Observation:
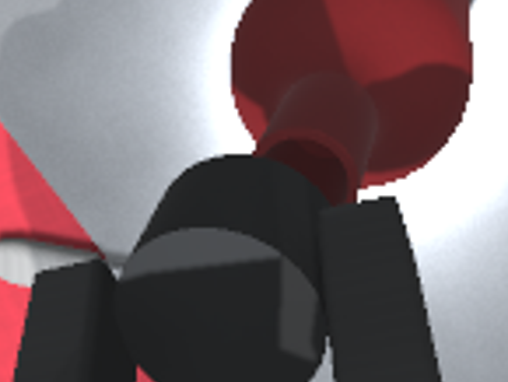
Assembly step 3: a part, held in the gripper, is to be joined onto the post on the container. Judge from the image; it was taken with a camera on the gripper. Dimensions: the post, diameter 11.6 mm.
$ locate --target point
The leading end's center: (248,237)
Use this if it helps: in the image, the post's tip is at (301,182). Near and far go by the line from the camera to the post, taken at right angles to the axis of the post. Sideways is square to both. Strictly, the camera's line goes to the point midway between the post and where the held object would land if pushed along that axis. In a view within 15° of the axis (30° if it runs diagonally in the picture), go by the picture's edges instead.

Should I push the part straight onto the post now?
No. Swing the part's tail end 3 degrees to the left and 4 degrees toward the viewer, pivoting on its leading end. Shift the part 2 mm to the right and 2 mm toward the viewer. Then slide it straight on.
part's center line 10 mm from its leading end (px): (224,304)
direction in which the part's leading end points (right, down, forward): [0.21, -0.35, 0.91]
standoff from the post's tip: 12 mm
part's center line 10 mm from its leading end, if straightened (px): (220,294)
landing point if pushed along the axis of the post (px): (273,186)
